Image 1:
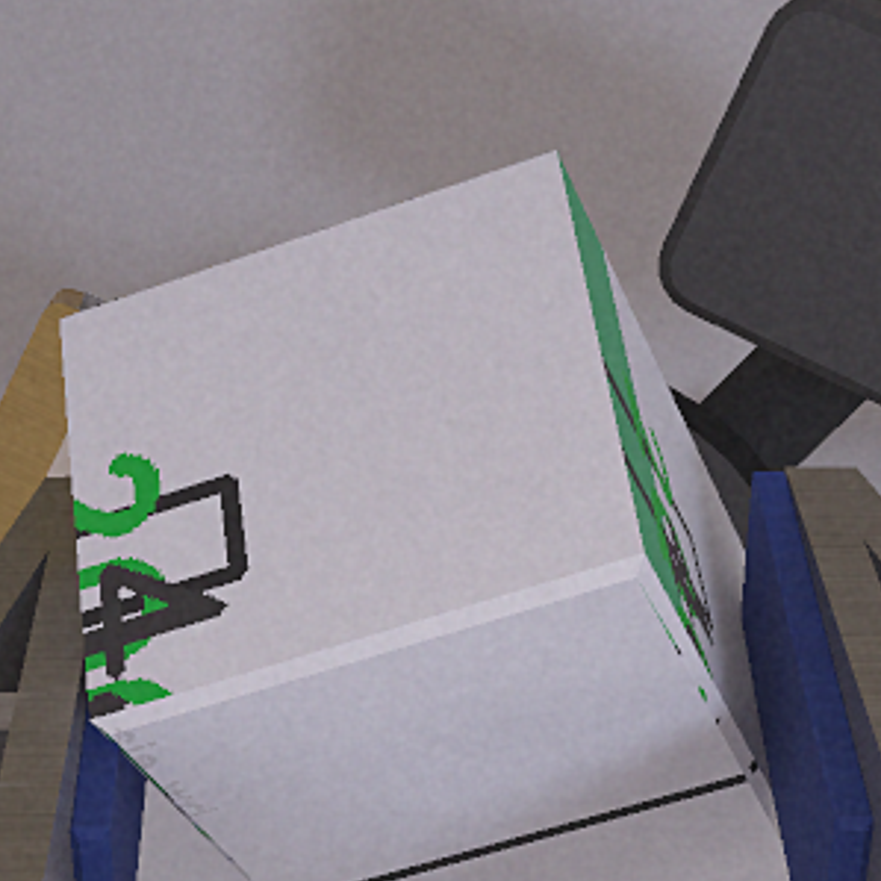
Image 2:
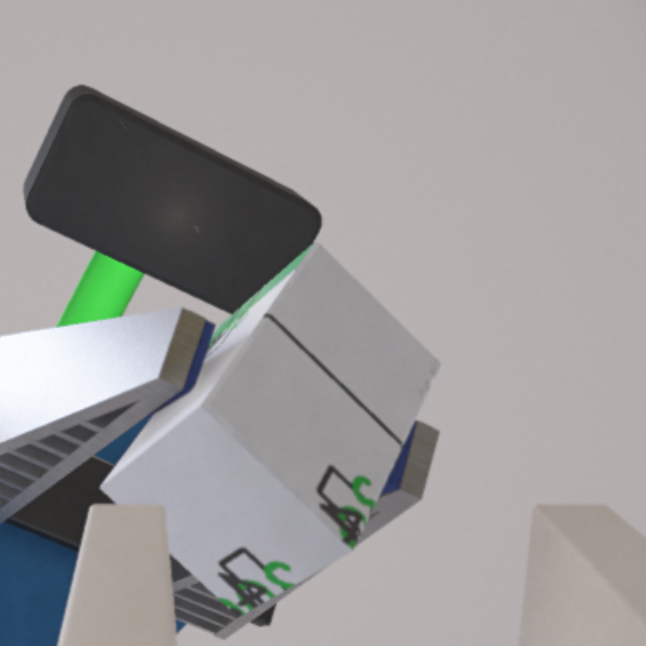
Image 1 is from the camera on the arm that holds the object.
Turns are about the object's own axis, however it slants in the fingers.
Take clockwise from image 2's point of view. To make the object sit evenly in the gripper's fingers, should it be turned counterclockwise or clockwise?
Counterclockwise
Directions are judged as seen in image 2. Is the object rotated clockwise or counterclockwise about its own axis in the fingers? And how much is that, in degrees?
Clockwise, 20 deg
